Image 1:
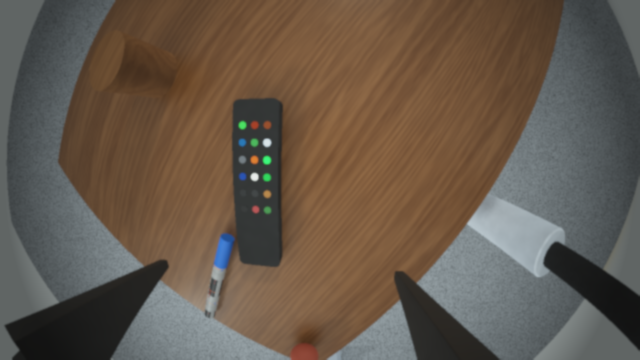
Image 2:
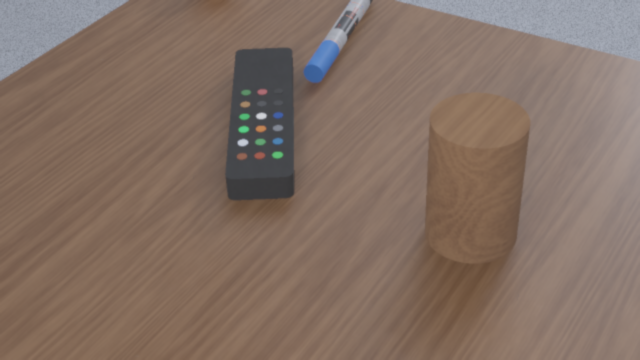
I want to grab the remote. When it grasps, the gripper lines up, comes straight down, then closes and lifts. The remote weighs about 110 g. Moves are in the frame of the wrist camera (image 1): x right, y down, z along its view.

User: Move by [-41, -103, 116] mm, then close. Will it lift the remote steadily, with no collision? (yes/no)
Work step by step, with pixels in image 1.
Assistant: Open fingertips: [204, 118] and [309, 111]
Their height above the table: 8 mm
Way in: clear.
The fingers overlap it by 9 mm from their tips.
Width at the pads: 44 mm
Once gripped, the pads press on it head-on.
Weight: about 110 g
Center of mass: [257, 187], 71 mm horizontally from the middle of where it's gripped
The pads can hold that.
Answer: yes

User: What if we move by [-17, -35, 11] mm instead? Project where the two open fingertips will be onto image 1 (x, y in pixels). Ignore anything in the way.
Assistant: [151, 190] and [353, 192]

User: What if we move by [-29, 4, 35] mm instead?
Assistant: [165, 246] and [324, 258]
